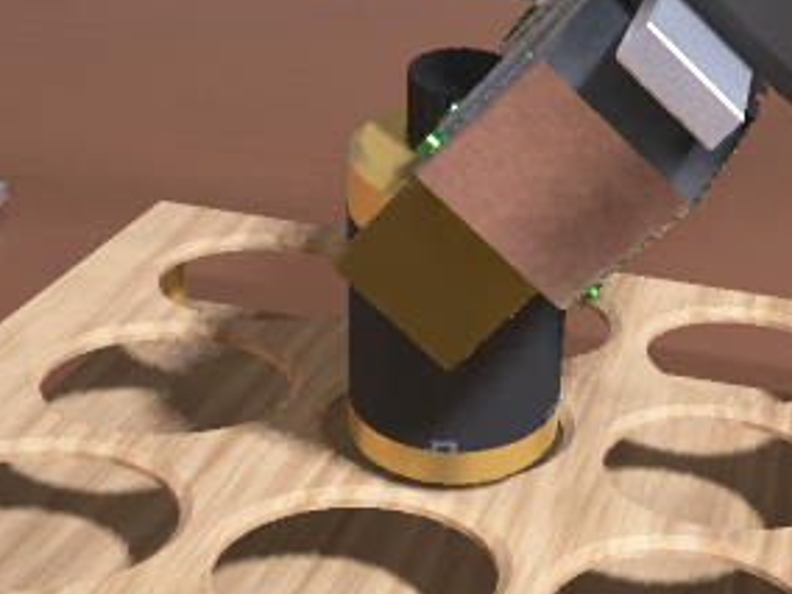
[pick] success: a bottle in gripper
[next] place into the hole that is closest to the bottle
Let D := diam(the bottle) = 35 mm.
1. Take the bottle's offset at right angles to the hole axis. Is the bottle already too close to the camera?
Yes

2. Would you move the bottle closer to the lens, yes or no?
No

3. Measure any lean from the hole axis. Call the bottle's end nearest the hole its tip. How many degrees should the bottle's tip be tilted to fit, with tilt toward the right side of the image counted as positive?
-2°

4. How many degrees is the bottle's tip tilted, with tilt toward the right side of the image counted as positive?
2°

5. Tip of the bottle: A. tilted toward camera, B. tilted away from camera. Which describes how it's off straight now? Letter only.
B

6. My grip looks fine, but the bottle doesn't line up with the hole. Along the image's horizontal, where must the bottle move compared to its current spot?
To the left of it.

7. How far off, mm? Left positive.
-1.7 mm

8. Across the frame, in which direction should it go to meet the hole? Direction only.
left
